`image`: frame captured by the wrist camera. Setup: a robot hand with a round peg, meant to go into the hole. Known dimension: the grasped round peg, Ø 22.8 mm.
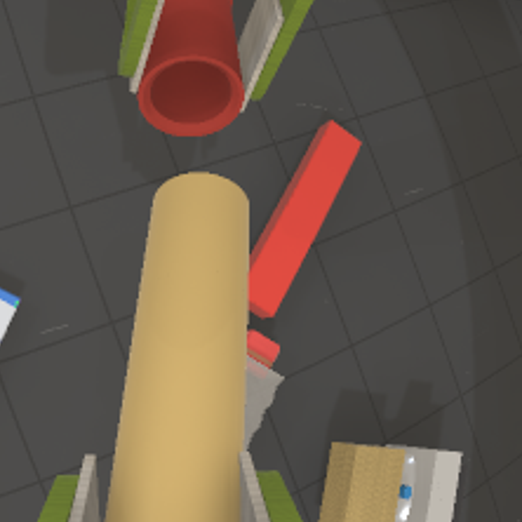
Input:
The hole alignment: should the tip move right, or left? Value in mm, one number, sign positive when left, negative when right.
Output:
0.7

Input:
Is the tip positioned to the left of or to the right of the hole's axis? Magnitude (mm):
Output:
Right, 0.7 mm

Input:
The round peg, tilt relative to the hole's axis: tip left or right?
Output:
Right

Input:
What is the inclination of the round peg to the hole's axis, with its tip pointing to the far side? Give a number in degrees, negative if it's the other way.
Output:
5

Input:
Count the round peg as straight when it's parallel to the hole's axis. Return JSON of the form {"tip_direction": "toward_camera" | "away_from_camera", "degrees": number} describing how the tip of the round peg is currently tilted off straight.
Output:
{"tip_direction": "away_from_camera", "degrees": 5}

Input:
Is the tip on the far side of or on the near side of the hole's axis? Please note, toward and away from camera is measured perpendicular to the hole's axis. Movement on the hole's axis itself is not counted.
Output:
Near side
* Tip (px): [201, 208]
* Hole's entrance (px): [191, 98]
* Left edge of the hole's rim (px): [150, 101]
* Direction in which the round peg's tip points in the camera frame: [0.08, -0.65, 0.75]
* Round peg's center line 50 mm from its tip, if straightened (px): [213, 404]
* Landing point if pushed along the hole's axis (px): [192, 85]
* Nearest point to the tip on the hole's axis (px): [199, 221]
